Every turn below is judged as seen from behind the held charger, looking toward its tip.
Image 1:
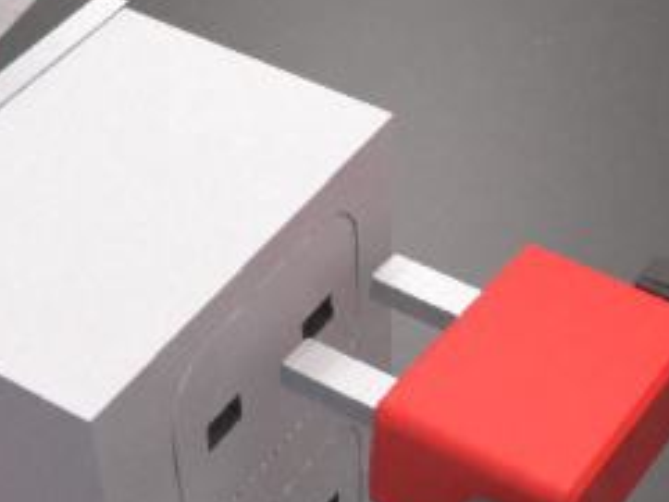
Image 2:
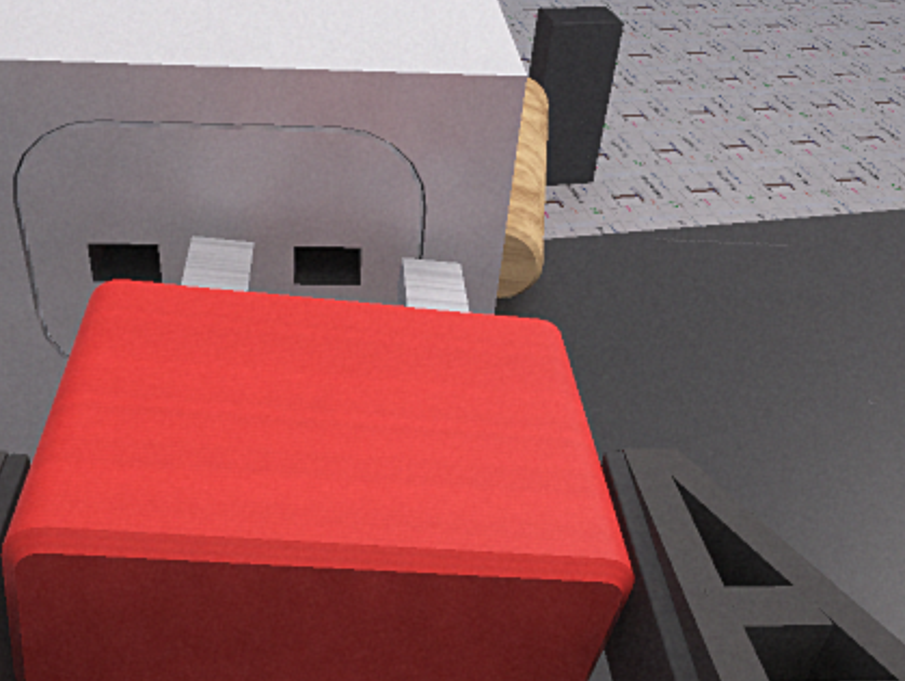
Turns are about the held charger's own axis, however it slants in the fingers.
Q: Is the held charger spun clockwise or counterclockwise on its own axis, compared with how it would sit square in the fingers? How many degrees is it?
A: Clockwise, 6°

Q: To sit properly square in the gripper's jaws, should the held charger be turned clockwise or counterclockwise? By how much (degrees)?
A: Counterclockwise, 6°
